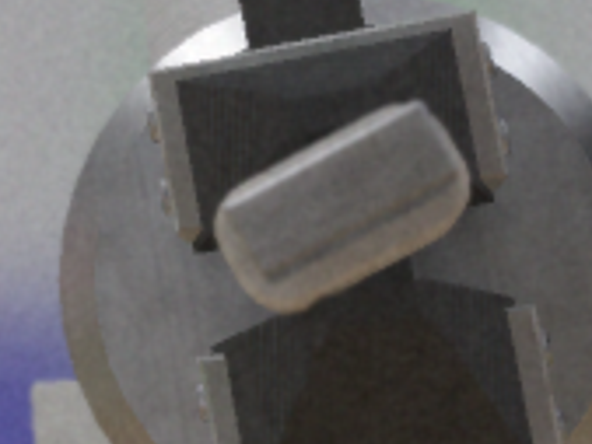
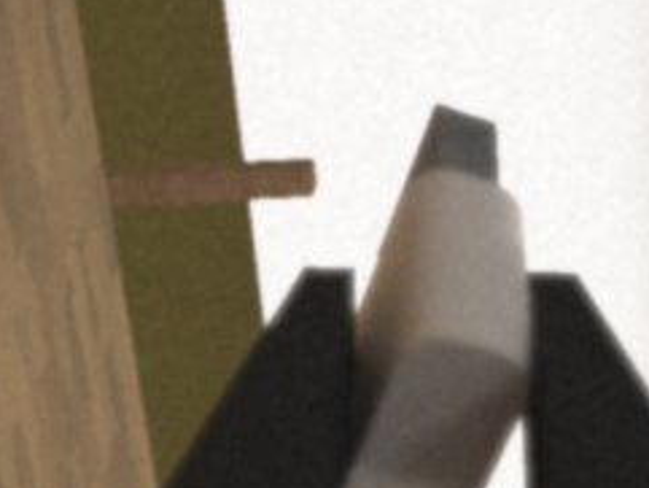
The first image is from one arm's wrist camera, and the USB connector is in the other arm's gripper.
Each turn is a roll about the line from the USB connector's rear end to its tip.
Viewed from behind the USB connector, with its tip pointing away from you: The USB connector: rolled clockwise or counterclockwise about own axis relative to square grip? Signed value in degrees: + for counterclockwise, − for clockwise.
-19

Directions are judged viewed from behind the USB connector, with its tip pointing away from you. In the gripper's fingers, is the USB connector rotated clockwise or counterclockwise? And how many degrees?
19° clockwise

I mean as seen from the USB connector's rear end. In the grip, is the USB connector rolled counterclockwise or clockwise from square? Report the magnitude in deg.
19° clockwise

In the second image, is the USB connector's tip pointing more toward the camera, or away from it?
away
